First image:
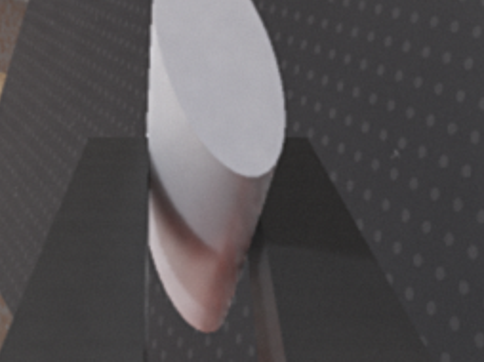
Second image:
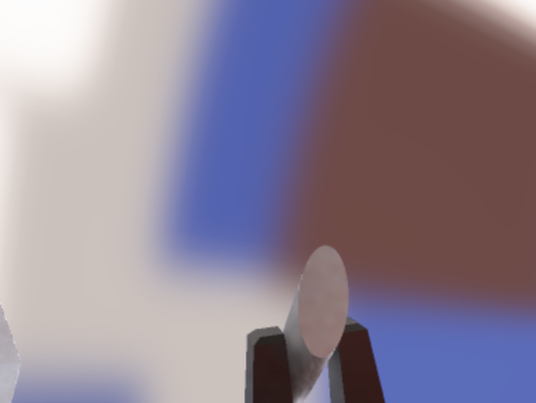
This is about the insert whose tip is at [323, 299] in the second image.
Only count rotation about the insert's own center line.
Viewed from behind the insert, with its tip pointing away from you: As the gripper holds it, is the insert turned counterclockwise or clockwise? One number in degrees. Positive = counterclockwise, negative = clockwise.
15
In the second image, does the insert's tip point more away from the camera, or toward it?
toward
